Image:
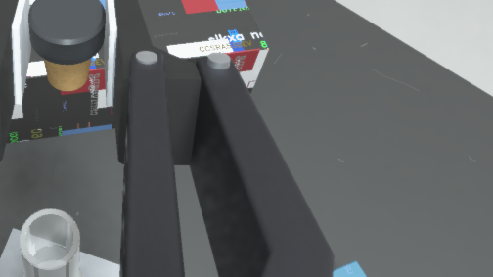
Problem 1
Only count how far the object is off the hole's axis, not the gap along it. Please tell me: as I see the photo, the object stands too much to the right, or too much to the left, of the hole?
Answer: Too much to the right
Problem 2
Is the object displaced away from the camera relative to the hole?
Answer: Yes
